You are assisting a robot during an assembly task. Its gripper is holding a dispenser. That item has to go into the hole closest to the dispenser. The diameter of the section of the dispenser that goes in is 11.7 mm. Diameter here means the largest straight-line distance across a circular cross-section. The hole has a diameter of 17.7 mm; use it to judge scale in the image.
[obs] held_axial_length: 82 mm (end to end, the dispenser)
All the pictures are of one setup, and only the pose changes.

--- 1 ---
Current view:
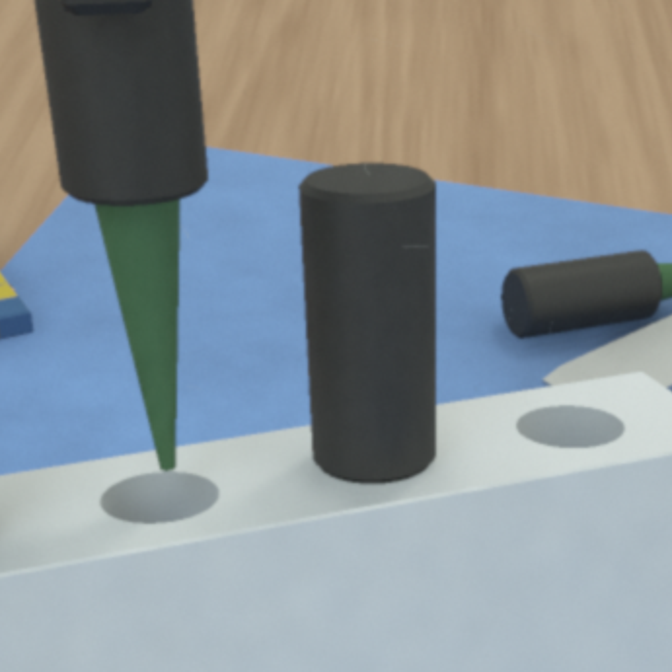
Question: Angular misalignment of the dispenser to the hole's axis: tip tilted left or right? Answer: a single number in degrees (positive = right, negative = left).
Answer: 0
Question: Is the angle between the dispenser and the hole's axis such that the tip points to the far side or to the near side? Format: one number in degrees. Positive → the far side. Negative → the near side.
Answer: 0
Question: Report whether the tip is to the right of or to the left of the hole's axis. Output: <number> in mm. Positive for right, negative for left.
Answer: 1.6
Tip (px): (167, 467)

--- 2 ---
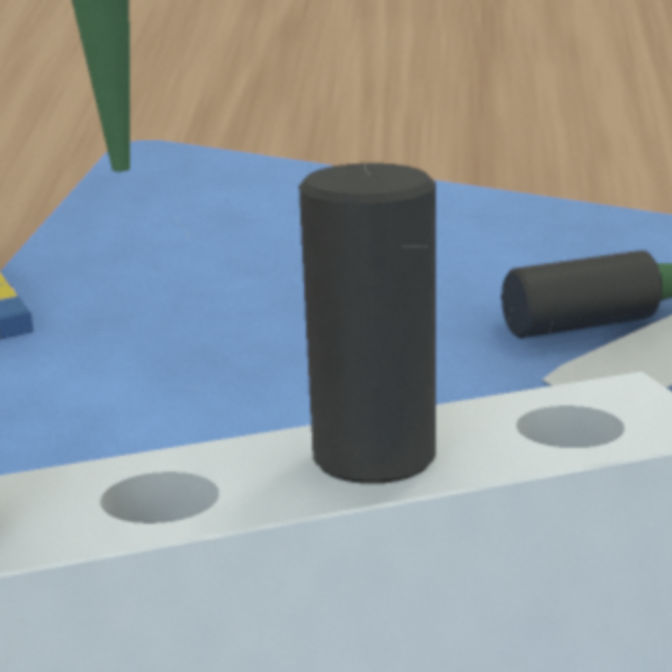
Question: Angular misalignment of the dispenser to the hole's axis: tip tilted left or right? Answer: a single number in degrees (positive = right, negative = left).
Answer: 0
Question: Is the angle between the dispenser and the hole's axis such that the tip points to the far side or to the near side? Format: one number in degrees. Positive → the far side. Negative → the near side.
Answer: 0
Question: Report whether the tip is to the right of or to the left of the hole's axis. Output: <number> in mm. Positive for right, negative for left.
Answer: 0.0
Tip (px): (121, 169)

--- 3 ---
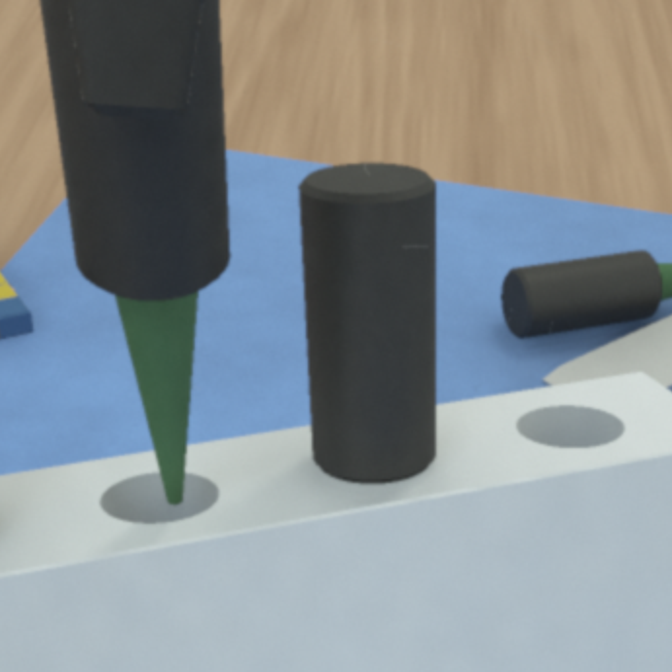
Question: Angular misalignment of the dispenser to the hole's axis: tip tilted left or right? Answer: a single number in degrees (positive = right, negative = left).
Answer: -1
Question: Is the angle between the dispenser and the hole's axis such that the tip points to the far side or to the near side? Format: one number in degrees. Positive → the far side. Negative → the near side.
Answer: 16
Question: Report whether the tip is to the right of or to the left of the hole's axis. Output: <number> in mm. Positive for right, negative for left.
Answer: 2.1
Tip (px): (175, 499)

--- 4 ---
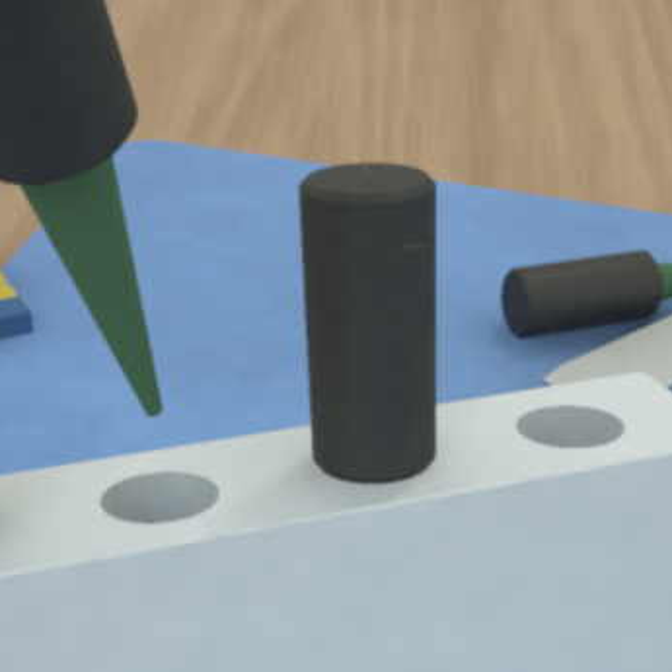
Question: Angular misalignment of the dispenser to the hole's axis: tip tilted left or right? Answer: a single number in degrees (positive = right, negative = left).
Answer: 11
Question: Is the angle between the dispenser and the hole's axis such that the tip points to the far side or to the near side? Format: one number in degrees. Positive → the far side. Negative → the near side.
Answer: 19
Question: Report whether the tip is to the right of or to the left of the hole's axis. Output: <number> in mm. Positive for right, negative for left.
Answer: 0.6
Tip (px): (154, 410)

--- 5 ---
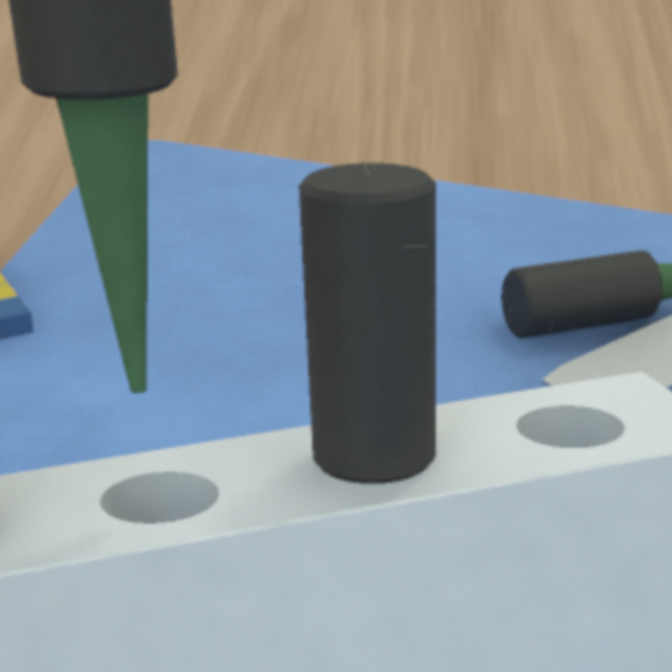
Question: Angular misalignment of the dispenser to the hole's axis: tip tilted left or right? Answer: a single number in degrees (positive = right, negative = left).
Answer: 0
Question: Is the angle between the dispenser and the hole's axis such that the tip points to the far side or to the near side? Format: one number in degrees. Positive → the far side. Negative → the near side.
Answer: 0
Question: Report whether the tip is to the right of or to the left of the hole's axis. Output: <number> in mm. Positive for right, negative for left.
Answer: -1.2
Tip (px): (138, 390)

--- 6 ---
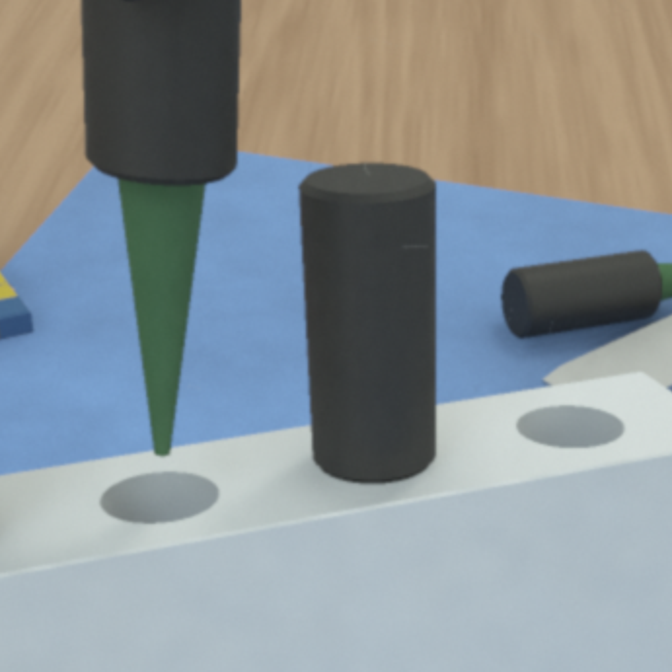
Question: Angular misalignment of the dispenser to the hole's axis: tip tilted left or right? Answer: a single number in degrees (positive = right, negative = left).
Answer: -6
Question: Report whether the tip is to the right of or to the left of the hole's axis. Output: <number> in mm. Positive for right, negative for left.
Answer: 1.1
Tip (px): (162, 453)

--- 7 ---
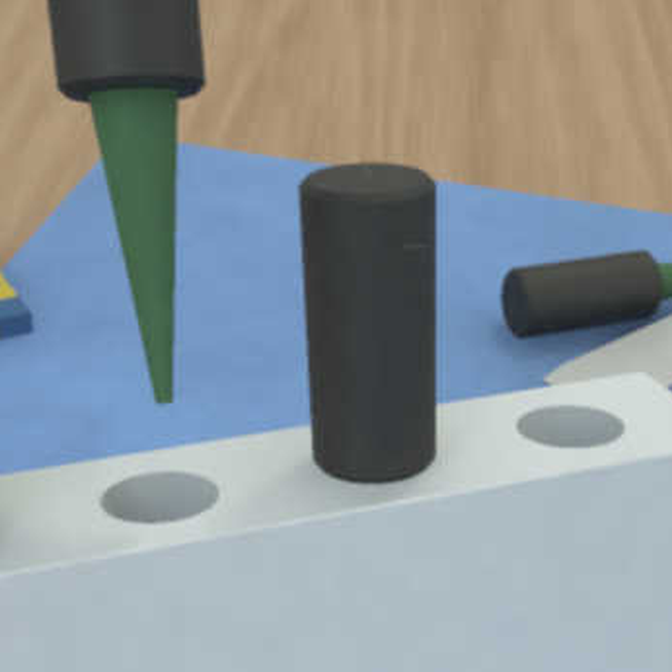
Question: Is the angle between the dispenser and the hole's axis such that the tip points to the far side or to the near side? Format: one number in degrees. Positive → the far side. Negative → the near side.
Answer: -18
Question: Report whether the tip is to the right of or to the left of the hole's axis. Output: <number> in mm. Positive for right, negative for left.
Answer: 2.1
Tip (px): (164, 403)
